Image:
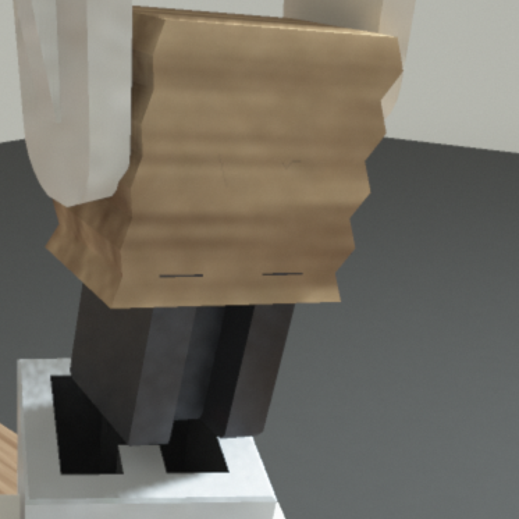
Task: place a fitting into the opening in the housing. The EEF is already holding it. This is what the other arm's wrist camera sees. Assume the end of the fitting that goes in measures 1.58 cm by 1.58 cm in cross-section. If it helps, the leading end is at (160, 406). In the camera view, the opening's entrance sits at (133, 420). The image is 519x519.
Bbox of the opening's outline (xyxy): [50, 373, 226, 475]
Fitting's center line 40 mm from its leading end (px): (234, 35)
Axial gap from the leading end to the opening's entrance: 0.0030 m
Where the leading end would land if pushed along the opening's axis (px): (158, 426)
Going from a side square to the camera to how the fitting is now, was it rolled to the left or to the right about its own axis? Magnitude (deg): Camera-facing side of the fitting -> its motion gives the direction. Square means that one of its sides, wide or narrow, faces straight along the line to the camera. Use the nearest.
Right, 33°
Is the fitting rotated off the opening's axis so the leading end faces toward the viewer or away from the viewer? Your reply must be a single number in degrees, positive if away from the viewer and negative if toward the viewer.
-11
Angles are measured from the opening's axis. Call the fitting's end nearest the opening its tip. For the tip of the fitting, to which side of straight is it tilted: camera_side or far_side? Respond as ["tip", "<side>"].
["tip", "camera_side"]
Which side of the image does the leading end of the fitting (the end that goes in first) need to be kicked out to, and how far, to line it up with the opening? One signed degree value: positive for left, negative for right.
-5°
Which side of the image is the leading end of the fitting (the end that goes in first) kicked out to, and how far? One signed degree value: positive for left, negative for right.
5°
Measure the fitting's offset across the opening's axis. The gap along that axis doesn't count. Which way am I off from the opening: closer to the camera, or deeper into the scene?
Closer to the camera.
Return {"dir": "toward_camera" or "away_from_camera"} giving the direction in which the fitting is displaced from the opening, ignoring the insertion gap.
{"dir": "toward_camera"}
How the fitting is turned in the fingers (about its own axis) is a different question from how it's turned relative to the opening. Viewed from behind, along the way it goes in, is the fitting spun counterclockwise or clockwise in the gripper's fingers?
clockwise
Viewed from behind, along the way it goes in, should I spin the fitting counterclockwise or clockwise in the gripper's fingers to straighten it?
counterclockwise
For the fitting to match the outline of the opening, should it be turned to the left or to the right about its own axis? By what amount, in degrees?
Left, 17°
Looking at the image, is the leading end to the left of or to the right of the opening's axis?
Right
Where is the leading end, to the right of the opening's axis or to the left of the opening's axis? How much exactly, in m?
Right, 0.0029 m
